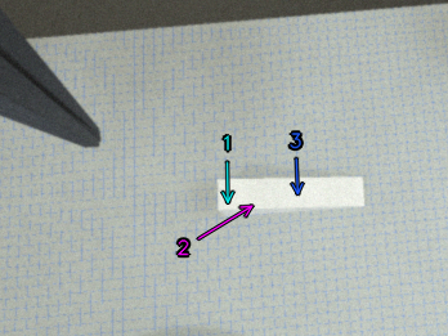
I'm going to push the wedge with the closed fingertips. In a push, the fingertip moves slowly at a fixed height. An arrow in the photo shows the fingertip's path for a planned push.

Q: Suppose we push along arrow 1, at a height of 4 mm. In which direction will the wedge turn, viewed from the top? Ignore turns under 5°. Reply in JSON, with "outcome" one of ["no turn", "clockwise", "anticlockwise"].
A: {"outcome": "anticlockwise"}
